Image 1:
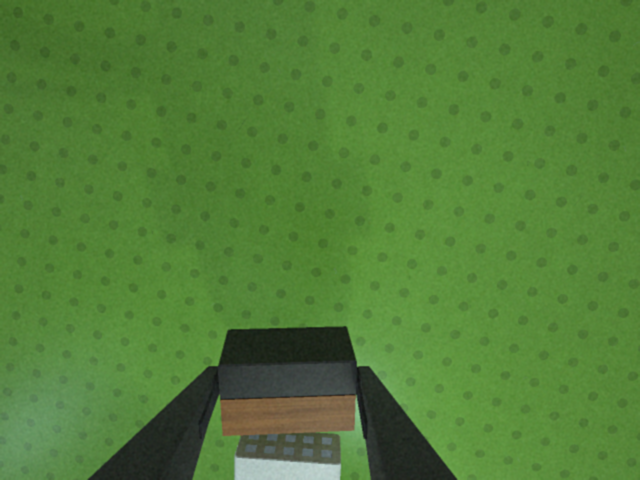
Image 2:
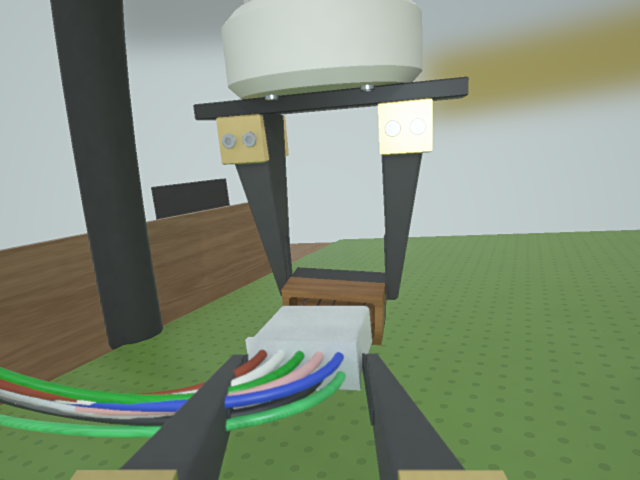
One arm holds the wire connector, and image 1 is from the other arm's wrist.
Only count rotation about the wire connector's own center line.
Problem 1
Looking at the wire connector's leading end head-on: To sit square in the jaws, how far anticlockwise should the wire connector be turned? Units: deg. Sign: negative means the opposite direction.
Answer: 5
